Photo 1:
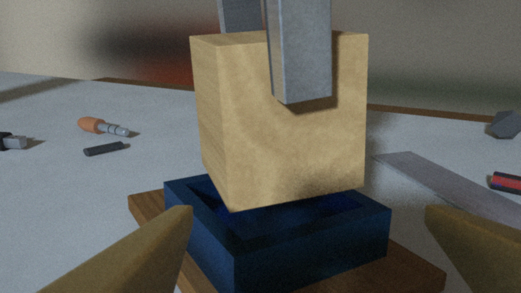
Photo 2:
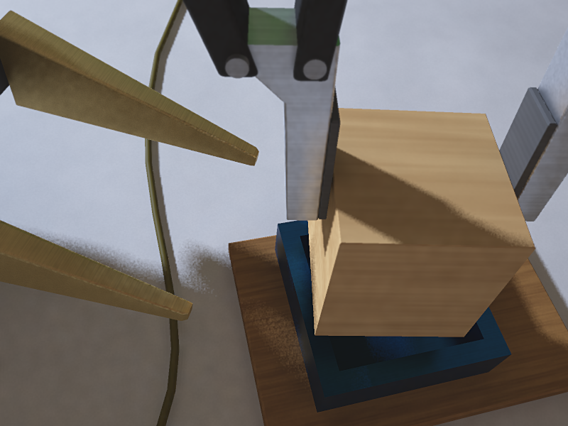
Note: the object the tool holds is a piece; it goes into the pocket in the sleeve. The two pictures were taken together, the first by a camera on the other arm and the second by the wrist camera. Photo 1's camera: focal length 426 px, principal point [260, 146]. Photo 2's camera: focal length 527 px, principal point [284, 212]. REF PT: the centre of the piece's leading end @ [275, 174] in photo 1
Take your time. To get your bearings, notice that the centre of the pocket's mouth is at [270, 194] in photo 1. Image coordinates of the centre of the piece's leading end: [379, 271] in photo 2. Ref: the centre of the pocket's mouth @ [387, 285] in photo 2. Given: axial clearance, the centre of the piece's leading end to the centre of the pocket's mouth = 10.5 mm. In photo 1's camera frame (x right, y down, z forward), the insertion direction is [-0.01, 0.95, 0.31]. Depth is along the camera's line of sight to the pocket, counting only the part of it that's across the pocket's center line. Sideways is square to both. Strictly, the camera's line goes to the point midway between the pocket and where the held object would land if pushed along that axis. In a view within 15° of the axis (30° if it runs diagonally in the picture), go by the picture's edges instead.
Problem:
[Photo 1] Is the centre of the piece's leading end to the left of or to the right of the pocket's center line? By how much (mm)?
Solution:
right, 2 mm

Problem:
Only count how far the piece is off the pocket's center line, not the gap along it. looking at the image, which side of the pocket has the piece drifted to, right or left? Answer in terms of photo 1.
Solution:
right

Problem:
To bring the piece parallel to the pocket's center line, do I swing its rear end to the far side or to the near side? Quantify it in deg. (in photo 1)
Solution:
far side, 1°

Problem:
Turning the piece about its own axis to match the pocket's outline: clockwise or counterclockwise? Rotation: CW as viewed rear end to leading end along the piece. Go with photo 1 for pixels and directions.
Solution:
counterclockwise

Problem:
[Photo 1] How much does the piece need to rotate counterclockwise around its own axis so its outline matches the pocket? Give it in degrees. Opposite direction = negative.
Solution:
12

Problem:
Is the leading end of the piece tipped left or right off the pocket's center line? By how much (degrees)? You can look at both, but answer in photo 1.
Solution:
right, 4°

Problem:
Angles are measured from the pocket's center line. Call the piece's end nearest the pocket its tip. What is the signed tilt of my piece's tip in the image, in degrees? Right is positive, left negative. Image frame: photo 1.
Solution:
4°

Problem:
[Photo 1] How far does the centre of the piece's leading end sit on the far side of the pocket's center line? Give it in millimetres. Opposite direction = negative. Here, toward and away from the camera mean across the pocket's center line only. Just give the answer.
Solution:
-5
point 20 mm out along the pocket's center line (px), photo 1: [271, 145]
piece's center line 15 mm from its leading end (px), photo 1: [273, 135]
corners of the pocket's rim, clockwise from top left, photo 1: [184, 184], [288, 163], [365, 206], [243, 241]
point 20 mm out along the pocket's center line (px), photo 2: [401, 257]
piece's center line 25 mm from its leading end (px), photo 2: [397, 227]
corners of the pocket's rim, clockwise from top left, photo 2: [299, 236], [427, 214], [484, 338], [339, 371]
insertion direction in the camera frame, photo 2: [-0.07, 0.55, 0.83]
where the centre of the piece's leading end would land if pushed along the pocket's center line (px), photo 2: [373, 285]
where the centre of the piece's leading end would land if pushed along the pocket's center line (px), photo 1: [274, 200]

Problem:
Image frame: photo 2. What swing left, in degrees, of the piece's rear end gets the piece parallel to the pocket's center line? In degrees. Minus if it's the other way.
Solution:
-2

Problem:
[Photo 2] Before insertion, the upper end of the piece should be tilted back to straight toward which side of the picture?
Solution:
Right

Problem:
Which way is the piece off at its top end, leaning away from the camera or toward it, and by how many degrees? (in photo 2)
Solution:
Away from the camera, 3°

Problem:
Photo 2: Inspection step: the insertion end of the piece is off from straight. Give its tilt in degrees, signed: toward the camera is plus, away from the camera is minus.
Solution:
3°

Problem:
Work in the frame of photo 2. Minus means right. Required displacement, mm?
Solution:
-4 mm

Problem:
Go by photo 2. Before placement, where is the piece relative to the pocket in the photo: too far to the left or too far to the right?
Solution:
It's too far to the left.
